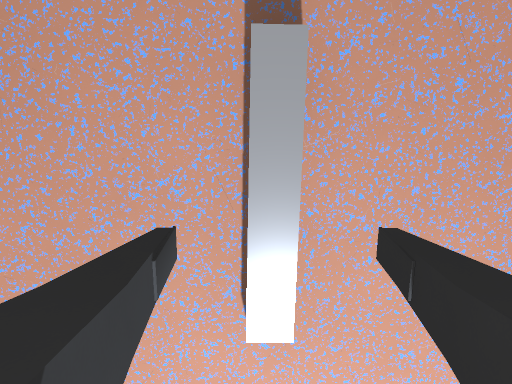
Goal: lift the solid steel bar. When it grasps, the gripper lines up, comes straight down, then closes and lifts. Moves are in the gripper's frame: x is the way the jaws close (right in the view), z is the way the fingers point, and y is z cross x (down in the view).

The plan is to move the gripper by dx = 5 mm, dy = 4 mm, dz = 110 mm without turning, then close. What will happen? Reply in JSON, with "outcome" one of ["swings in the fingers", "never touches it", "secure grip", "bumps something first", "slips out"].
{"outcome": "secure grip"}
